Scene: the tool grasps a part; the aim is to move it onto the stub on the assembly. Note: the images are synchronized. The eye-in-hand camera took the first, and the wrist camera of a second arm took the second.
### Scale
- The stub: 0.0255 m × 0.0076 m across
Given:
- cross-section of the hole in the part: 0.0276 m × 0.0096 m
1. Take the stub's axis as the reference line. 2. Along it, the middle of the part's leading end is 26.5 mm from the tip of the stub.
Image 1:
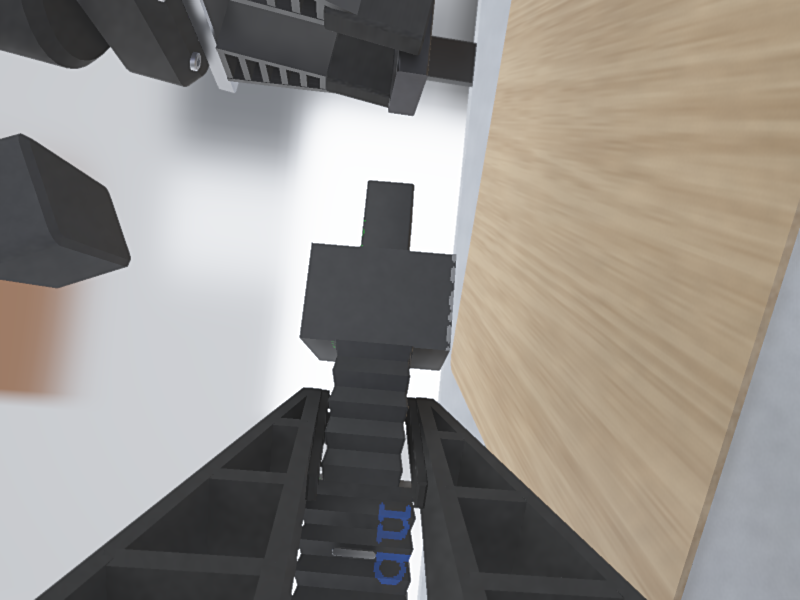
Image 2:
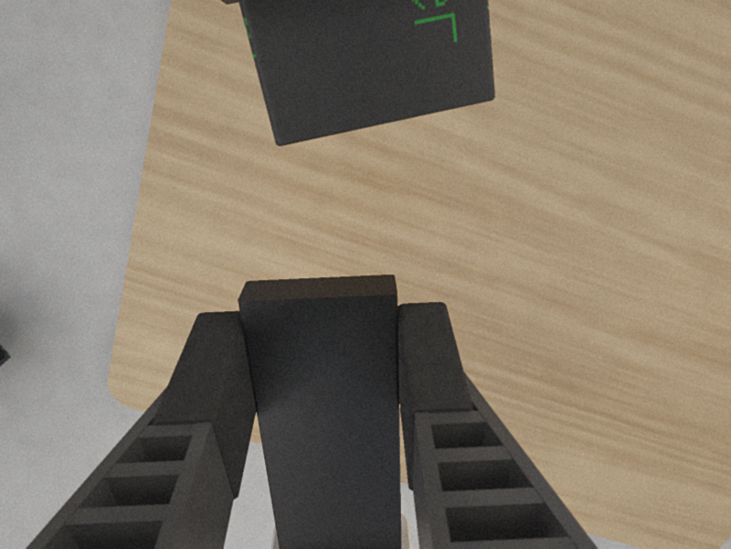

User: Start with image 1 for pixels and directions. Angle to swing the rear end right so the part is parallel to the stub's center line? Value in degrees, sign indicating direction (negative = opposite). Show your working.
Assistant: Leading end at (391, 204)
50 mm back along its center line: (374, 386)
If it were straight, that would be at (373, 386)
The difference has a component of 1.2 px right
At about 3.83 px/mm, that's 1.2 / 3.83 = 0.3 mm
Its rear end leans asin(0.3 / 50) = 0° that way
Answer: 0
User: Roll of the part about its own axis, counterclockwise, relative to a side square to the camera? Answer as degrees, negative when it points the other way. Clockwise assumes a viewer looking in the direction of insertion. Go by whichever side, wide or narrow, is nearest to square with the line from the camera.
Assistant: +3
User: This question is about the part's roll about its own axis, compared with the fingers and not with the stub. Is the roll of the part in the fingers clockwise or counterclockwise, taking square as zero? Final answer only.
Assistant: Counterclockwise
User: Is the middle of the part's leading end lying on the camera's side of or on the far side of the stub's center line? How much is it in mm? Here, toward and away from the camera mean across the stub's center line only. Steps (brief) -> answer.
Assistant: Image 1: leading end at (391, 204), stub at (406, 95)
Image 2: leading end at (380, 117), stub at (319, 287)
Let g be the gap along the axis, d the offset away from image 1's camera, and s the offset to the right in image 1
s ≈ -0.9 mm
In image 1 it looks 28.7 mm out along the axis: 0.91 g + 0.41 d = 28.7
In image 2 it looks 10.9 mm across the axis (right is positive): 1.0 d + 0.03 s = 10.9
Solving: g = 26.6 mm, d = 10.9 mm
Answer: Far side, 10.9 mm
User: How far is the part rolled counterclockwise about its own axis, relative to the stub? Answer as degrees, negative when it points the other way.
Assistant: +7
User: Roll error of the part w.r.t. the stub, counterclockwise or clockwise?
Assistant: Counterclockwise
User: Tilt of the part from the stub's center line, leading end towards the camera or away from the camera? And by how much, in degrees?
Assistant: Away, 8°
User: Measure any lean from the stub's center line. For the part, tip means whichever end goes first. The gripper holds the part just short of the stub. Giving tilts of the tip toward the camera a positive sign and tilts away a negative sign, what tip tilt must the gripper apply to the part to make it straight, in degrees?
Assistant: +8°
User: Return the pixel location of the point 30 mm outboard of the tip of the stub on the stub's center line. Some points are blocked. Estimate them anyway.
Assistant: (394, 207)
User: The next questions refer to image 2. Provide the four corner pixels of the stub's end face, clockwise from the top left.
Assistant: (246, 280), (394, 274), (397, 294), (236, 301)
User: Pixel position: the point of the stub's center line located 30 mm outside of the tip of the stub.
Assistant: (301, 95)
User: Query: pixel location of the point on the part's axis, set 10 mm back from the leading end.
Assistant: (367, 42)
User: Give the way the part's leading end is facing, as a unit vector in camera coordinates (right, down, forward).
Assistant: [0.18, 0.89, 0.42]
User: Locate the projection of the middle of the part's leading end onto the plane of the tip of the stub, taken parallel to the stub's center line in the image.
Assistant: (385, 284)
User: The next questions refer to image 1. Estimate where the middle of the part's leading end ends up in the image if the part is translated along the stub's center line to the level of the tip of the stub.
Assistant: (401, 112)
